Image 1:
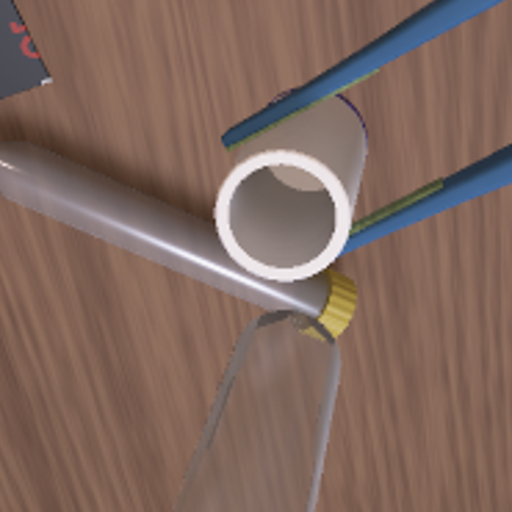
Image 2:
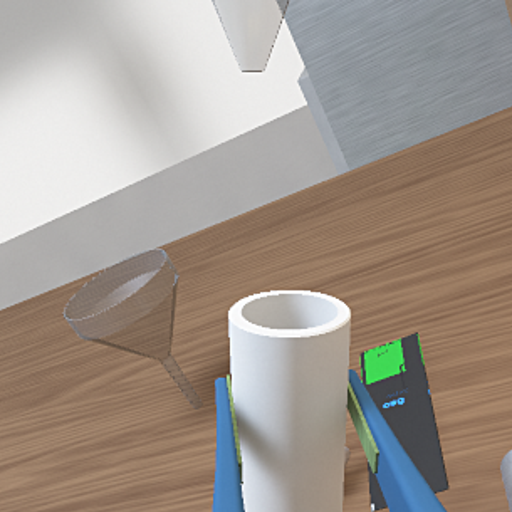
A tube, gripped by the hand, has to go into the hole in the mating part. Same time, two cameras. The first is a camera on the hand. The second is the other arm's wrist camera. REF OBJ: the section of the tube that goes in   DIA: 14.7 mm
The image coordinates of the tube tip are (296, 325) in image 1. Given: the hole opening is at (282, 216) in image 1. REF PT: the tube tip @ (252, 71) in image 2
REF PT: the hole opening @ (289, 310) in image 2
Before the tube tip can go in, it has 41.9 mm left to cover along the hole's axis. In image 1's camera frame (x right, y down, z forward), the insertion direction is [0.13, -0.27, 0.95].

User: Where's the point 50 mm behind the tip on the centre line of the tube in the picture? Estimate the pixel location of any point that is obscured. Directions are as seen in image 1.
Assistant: (251, 488)
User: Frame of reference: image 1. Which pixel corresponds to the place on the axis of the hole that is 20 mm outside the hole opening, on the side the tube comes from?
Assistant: (267, 253)
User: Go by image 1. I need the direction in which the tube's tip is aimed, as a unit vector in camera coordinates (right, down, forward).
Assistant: [0.13, -0.27, 0.95]
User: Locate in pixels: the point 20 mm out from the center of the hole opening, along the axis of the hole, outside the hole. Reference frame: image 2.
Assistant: (289, 204)
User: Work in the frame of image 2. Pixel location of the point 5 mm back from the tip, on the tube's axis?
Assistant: (251, 35)
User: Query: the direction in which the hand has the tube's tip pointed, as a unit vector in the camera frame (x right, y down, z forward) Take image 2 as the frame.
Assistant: [0.01, 0.87, 0.49]
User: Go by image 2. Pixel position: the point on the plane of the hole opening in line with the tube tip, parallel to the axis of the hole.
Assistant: (258, 321)
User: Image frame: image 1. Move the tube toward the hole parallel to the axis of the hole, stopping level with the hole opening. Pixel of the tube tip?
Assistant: (321, 237)
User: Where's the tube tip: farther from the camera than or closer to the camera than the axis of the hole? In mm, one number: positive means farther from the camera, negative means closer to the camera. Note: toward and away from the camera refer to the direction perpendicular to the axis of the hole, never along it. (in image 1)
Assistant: +1
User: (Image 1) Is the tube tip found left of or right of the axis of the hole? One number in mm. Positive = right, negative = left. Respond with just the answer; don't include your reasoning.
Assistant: +8
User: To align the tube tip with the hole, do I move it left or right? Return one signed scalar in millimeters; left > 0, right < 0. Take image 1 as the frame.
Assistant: +8
